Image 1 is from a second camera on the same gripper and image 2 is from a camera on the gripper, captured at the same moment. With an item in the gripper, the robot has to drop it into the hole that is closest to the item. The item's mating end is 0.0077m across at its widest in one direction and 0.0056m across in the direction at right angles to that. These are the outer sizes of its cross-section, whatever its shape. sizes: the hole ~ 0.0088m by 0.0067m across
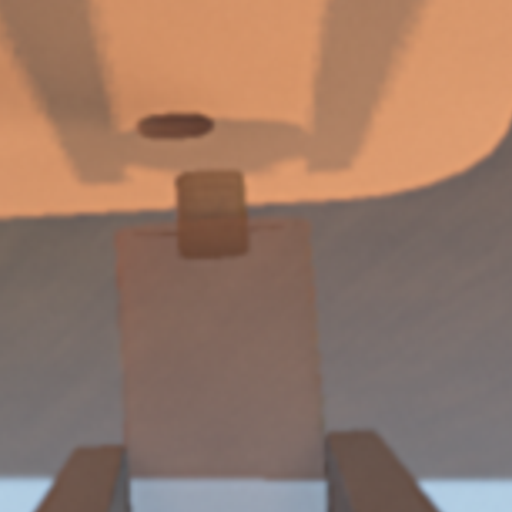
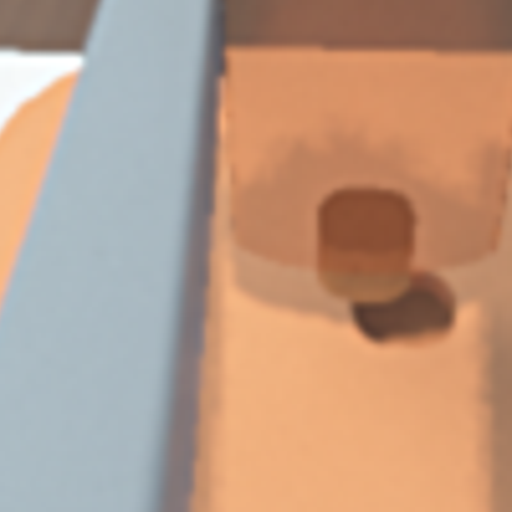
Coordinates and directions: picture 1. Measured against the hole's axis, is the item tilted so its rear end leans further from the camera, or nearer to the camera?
further

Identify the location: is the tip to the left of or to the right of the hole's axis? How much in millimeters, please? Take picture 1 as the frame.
right, 3.5 mm

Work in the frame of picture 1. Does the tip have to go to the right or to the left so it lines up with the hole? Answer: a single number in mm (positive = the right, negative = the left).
-3.5

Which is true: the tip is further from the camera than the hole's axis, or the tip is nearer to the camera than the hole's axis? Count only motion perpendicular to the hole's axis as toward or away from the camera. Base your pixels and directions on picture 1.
further

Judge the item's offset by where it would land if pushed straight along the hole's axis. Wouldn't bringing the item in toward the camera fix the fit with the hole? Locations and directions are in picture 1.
Yes
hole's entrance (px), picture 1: (175, 126)
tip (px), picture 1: (209, 177)
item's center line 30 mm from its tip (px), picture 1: (225, 452)
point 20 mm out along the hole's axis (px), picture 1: (182, 298)
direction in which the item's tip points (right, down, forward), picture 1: [-0.07, -0.97, 0.24]
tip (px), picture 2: (363, 270)
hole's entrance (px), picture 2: (404, 307)
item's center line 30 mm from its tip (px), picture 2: (374, 70)
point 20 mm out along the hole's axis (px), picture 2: (416, 216)
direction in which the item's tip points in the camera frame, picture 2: [0.03, 0.65, 0.76]
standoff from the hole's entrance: 5.9 mm
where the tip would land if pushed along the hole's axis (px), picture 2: (361, 296)
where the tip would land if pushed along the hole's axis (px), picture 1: (206, 128)
